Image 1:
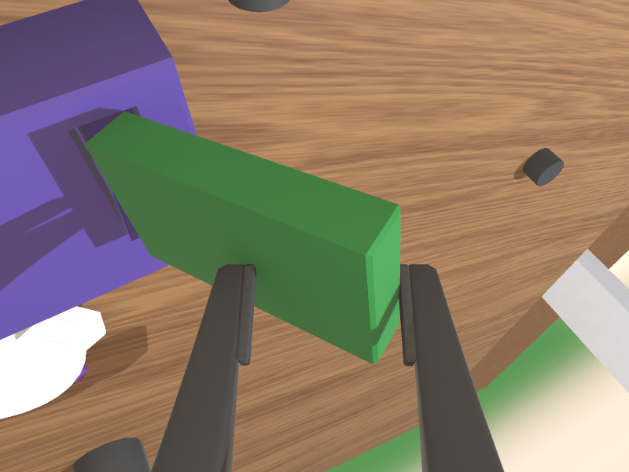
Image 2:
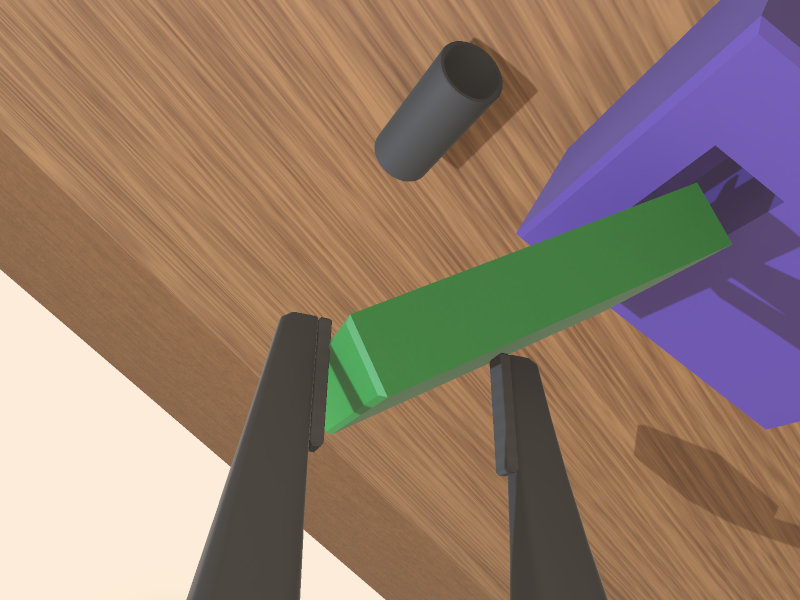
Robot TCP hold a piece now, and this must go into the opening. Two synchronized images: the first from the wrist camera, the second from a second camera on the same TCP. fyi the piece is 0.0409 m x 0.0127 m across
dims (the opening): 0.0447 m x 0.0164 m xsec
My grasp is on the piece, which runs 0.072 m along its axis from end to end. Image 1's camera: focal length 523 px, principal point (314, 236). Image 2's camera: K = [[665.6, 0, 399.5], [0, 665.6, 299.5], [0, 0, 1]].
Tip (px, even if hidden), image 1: (136, 189)
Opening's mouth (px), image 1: (133, 181)
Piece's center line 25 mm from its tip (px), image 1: (210, 220)
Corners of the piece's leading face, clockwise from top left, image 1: (86, 143), (120, 115), (174, 223), (149, 250)
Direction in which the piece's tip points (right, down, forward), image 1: [-0.85, -0.34, 0.41]
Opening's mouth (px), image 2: (662, 230)
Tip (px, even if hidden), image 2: (647, 254)
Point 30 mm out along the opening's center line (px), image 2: (616, 337)
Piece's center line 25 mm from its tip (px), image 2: (553, 293)
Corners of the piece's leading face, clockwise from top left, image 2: (584, 264), (699, 187), (729, 240), (606, 306)
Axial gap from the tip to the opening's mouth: 5.5 mm
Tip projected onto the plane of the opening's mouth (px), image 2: (654, 236)
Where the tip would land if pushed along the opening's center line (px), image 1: (130, 175)

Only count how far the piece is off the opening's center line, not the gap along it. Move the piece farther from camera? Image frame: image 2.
No

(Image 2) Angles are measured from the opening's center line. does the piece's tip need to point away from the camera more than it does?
no

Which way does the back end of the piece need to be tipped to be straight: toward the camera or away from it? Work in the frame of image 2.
The back end needs to be tipped away from the camera.

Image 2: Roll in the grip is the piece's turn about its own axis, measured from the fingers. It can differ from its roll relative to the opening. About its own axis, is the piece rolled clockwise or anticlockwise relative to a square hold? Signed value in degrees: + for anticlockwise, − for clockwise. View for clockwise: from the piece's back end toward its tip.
11

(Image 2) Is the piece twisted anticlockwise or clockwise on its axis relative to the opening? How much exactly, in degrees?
0 degrees

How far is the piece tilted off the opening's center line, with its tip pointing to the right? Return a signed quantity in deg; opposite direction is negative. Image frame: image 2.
31

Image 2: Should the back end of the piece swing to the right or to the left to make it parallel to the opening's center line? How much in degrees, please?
Right, 31 degrees

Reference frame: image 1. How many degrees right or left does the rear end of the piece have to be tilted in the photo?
31° left.

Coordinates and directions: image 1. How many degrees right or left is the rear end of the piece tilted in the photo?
31° right.
